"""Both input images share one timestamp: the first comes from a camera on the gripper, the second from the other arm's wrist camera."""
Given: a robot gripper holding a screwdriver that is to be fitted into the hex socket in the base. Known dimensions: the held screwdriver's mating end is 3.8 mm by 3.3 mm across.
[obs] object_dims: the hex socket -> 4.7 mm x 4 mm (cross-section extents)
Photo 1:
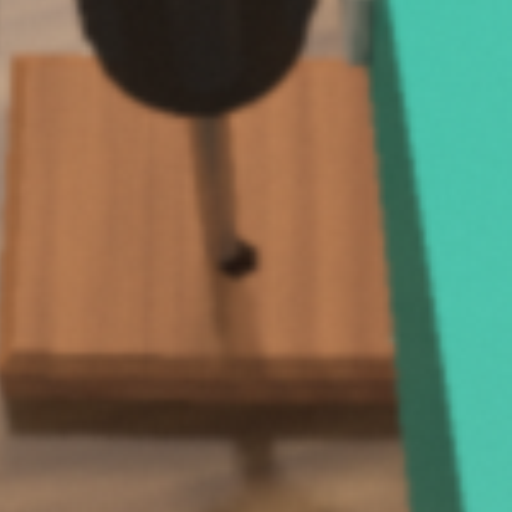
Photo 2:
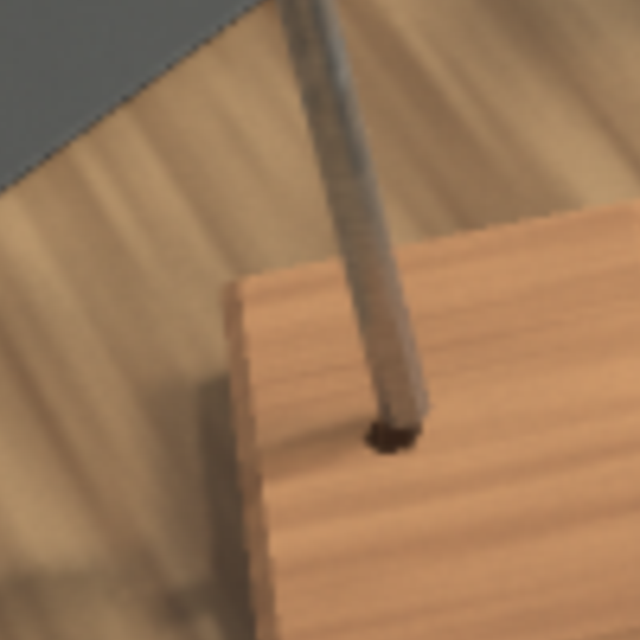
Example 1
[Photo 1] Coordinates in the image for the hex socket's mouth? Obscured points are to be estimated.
[237, 258]
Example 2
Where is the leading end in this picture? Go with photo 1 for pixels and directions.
[221, 246]
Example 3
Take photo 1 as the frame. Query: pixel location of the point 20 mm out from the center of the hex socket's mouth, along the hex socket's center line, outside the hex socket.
[242, 187]
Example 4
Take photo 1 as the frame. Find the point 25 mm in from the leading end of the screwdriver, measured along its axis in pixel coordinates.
[211, 149]
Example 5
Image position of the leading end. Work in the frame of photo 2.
[406, 415]
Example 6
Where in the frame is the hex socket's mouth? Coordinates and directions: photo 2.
[393, 434]
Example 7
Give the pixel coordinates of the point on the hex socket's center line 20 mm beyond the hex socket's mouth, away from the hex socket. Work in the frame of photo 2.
[334, 223]
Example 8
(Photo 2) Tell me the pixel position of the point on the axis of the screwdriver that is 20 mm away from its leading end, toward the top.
[352, 194]
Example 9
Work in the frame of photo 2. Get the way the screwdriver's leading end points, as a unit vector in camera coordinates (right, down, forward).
[0.09, 0.68, 0.73]
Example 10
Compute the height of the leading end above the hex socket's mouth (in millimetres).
0.2
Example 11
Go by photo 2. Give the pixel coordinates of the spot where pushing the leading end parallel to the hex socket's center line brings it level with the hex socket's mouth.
[407, 417]
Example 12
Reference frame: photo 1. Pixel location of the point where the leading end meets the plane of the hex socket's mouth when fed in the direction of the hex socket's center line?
[221, 247]
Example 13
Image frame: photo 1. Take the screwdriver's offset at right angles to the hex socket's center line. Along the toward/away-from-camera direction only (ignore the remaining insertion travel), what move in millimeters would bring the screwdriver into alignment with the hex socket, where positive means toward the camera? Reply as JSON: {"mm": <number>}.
{"mm": 1.1}
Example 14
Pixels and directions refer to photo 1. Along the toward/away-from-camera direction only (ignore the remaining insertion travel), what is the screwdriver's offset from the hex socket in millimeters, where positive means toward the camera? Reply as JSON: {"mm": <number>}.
{"mm": -1.1}
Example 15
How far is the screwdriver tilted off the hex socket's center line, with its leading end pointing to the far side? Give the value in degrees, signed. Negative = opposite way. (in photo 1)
-1
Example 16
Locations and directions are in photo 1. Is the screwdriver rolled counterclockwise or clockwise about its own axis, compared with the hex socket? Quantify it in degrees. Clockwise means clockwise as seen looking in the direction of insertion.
Hard to tell from this view: probably between 24 degrees clockwise and 7 degrees counterclockwise. I'd look again from closer, or from another side.
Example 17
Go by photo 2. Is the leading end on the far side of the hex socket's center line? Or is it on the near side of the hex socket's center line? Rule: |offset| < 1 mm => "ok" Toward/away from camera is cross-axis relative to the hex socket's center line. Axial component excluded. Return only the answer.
Far side
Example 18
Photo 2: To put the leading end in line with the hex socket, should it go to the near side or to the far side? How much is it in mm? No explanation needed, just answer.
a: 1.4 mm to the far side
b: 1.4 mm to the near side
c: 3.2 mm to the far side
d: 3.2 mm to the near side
b
